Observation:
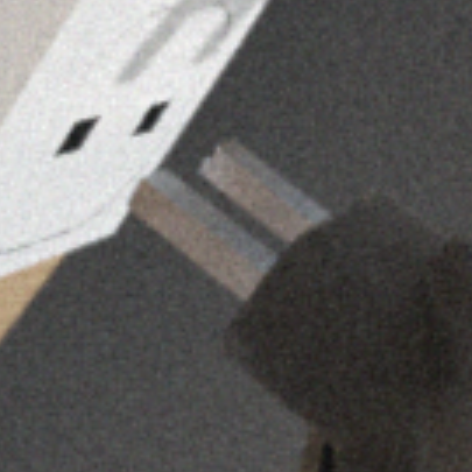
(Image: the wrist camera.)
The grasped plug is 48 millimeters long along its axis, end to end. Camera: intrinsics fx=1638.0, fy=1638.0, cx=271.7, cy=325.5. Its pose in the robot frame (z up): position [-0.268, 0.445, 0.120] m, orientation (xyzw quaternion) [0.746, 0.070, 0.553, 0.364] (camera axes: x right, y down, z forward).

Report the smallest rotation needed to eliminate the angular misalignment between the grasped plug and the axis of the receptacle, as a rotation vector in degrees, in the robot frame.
[0, 0, 0]
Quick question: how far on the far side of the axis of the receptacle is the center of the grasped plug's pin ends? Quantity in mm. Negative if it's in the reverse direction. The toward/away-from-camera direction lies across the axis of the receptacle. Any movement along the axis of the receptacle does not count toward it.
-1
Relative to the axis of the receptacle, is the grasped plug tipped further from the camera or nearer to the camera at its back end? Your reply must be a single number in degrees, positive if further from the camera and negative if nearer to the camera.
0
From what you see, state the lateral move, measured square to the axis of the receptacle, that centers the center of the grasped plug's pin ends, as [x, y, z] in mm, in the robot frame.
[0.2, -1.0, 0.0]
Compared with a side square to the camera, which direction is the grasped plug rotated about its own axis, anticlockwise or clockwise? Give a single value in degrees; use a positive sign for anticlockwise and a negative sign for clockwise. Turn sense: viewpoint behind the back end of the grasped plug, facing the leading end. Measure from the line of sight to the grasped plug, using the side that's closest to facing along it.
22
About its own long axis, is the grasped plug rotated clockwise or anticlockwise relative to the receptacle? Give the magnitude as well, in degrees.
3° anticlockwise
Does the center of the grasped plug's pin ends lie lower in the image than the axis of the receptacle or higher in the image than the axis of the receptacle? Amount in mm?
1 mm higher
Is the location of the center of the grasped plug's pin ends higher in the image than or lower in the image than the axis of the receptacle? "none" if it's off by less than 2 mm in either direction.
none
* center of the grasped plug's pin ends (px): [181, 169]
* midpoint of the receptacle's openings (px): [116, 126]
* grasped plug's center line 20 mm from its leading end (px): [311, 272]
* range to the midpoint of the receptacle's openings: 20.0 cm
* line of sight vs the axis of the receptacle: 74°
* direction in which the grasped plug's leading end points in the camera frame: [-0.77, -0.62, 0.13]
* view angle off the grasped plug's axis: 77°
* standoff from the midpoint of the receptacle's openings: 10 mm
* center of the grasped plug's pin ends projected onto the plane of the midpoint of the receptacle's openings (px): [119, 120]
